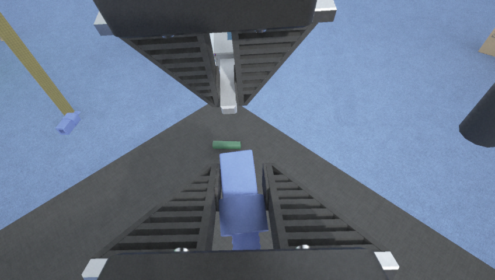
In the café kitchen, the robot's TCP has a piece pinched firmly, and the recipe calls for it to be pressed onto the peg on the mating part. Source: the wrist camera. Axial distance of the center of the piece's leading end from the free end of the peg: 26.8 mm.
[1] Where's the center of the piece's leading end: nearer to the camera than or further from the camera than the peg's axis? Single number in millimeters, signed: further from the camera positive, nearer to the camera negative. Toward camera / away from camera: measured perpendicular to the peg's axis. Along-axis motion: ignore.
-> -0.6

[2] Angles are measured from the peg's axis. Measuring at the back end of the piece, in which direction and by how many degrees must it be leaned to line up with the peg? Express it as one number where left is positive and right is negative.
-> +3.8°

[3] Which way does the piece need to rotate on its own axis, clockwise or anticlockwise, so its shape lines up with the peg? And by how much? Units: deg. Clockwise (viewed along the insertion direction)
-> Clockwise, 1.9°

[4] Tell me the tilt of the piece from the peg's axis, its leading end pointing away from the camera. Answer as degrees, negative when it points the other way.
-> 2.3

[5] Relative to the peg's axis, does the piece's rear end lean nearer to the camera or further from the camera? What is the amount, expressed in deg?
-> Nearer, 2.3°
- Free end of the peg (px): (228, 111)
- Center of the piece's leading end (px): (237, 156)
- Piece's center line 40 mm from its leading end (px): (245, 239)
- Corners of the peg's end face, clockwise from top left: (222, 108), (234, 108), (234, 113), (224, 114)
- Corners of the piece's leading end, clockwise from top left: (218, 153), (251, 149), (253, 159), (224, 163)
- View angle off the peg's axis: 62.1°
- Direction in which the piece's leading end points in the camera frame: [-0.11, -0.91, 0.39]
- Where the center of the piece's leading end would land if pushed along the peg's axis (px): (235, 110)
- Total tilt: 4.5°
